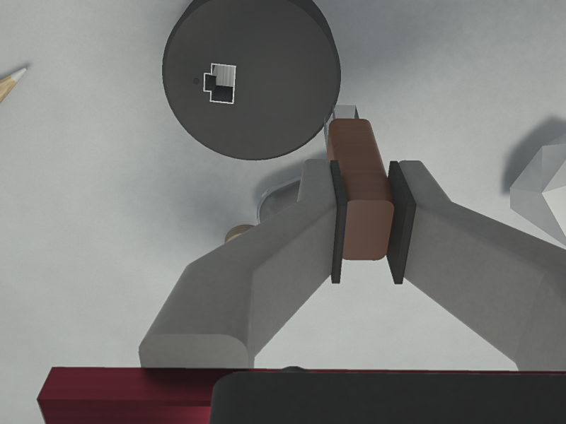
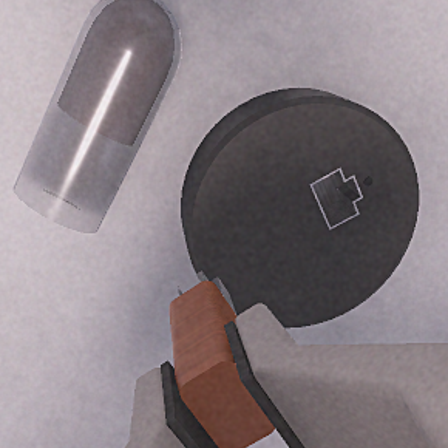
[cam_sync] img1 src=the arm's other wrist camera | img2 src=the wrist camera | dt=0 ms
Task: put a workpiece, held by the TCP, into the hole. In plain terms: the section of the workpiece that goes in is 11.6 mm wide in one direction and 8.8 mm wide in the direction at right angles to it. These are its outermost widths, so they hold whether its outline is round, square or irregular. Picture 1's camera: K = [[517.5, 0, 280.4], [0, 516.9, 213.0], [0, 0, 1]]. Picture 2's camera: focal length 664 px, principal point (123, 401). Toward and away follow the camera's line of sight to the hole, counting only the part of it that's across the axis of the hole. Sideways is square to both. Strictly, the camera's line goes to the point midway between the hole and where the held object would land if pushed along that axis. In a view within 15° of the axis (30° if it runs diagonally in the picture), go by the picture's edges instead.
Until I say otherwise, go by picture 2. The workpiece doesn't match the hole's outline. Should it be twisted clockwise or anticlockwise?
clockwise

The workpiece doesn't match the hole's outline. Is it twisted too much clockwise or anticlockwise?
anticlockwise

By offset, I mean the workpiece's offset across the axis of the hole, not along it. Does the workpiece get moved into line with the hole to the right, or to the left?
right

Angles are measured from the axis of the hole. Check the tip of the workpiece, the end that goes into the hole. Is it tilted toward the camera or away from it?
Away from it

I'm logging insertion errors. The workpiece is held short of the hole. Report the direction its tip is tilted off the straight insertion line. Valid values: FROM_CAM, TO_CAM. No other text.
FROM_CAM
